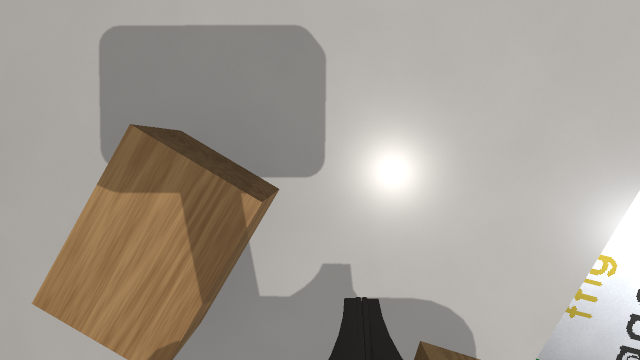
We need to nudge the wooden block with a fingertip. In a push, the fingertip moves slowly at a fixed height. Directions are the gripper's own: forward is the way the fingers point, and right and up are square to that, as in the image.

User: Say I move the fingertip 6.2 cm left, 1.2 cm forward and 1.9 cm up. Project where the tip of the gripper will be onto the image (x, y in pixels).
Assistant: (179, 242)

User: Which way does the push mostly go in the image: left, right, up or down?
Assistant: left

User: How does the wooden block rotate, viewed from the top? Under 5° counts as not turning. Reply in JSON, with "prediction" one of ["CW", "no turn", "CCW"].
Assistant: {"prediction": "CCW"}
